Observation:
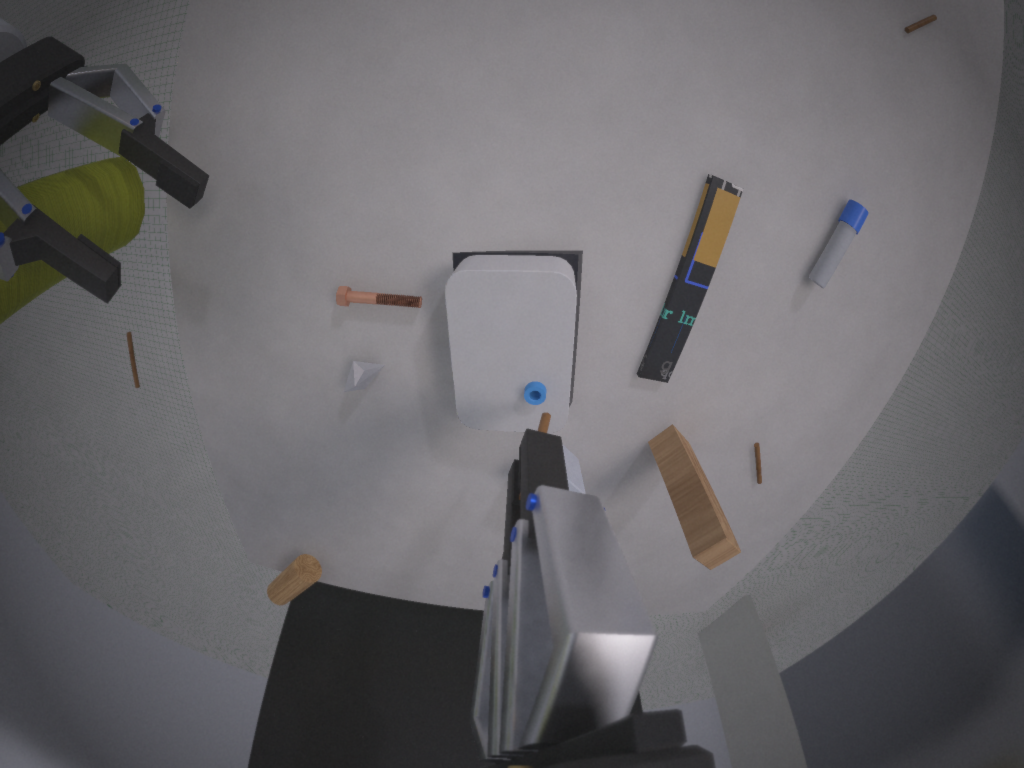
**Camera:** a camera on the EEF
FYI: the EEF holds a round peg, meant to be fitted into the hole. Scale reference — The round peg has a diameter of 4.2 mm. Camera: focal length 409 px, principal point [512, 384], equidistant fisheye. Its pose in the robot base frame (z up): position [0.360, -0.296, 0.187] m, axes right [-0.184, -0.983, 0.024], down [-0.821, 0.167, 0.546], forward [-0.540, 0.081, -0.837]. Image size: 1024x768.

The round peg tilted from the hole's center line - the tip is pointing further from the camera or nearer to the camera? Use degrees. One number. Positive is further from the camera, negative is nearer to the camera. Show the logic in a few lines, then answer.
If it were straight, the round peg would be seen about 38° from end-on
It's seen about 41° from end-on
Its back end leans 41 - 38 = 3° further from the camera, so its tip points nearer to the camera
=> -3
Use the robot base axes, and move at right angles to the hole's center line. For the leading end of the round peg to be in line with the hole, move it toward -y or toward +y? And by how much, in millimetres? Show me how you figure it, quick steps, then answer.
Move to the right ≈ -5.6 mm, along [-0.20, -0.97, 0.12]
Move further from the camera ≈ -1.5 mm, along [-0.98, 0.20, 0.00]
y: -5.6 × -0.97 + -1.5 × 0.2 = 5.1 mm
=> 5.1 mm +y
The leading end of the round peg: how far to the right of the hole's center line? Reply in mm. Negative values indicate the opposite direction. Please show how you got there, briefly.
Tip at [546, 416], hole at [535, 396]
Gap along the axis ≈ 12.5 mm
Pushed straight in, it lands at [547, 399]
Its miss has a component of 12.2 px to the right
Scale that way ≈ 2.17 px/mm
Offset = 12.2 / 2.17 = 5.6 mm
=> 5.6
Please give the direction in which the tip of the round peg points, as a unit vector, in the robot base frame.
[0.01, -0.25, -0.97]
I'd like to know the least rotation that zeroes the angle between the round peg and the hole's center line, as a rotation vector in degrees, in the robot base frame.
[8, 2, 0]
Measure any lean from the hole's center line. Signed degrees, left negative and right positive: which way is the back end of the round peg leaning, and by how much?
-7°
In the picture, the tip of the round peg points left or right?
right
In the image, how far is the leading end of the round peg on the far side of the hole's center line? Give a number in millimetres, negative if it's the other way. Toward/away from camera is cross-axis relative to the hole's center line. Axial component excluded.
1.5
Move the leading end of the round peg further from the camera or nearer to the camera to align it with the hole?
Nearer
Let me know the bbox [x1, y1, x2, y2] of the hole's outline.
[529, 391, 540, 400]
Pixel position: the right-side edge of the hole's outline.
[540, 396]
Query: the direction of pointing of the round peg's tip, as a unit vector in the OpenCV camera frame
[0.23, -0.58, 0.78]
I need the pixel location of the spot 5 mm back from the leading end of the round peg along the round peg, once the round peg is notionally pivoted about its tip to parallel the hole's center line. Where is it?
[545, 423]
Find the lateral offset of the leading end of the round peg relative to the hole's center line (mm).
5.8
